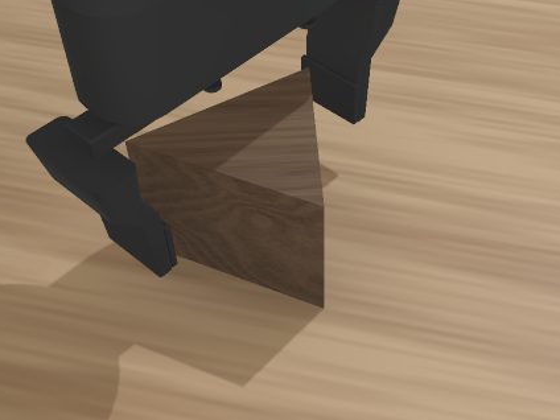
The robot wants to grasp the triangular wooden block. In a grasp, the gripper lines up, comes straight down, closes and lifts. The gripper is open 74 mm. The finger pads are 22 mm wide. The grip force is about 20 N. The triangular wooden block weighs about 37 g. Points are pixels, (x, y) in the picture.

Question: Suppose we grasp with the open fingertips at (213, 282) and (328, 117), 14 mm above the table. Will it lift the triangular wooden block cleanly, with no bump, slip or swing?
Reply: Yes
